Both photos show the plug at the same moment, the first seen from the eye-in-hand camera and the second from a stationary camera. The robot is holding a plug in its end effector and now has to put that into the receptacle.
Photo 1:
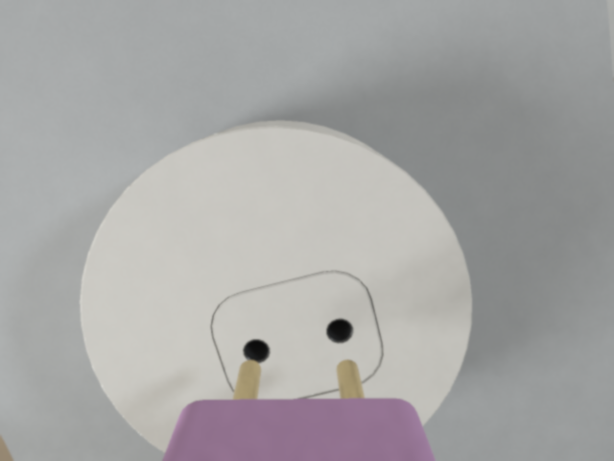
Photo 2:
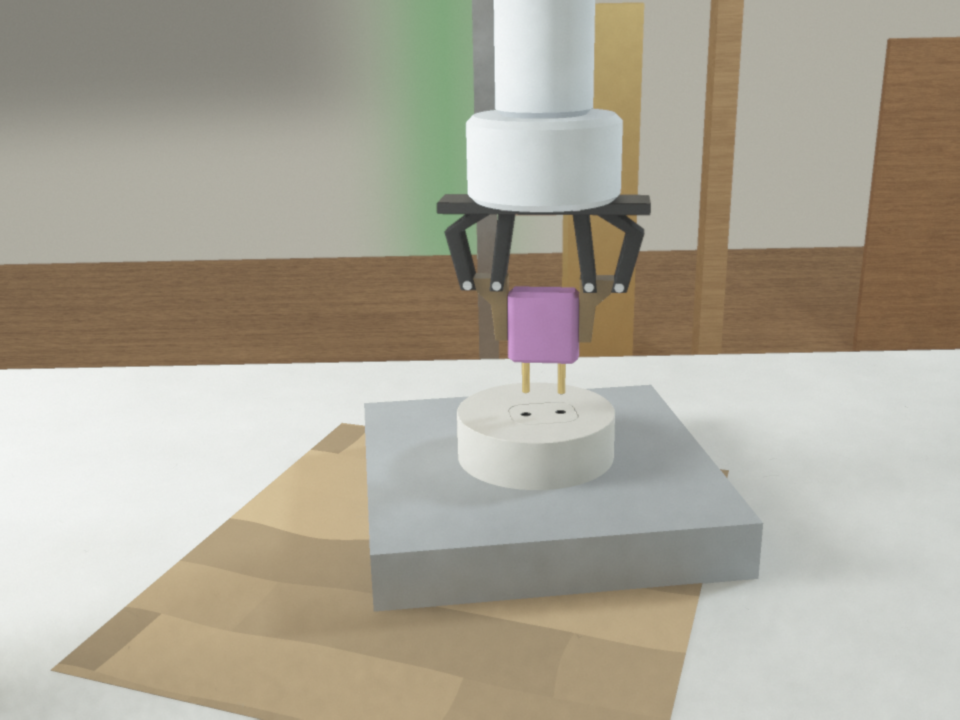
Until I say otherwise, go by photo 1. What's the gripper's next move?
Roll the plug 15° counterclockwise, as seen from its back end. Then push it straight in.
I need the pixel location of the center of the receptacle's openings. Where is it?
[298, 341]
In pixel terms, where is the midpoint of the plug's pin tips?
[298, 368]
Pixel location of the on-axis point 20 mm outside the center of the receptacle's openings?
[297, 395]
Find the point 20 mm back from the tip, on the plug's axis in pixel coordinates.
[299, 437]
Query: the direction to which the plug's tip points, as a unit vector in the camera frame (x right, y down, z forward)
[-0.02, -0.26, 0.96]
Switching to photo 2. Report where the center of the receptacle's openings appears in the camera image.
[543, 413]
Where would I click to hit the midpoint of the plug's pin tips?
[543, 392]
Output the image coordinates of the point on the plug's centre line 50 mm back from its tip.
[543, 302]
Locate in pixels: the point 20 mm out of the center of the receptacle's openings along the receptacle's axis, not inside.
[543, 378]
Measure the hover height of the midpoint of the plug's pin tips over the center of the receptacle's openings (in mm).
11.6 mm
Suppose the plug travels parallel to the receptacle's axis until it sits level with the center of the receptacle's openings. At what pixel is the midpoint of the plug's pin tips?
[543, 412]
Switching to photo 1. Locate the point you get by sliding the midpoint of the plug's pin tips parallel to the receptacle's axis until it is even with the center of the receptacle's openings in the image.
[298, 339]
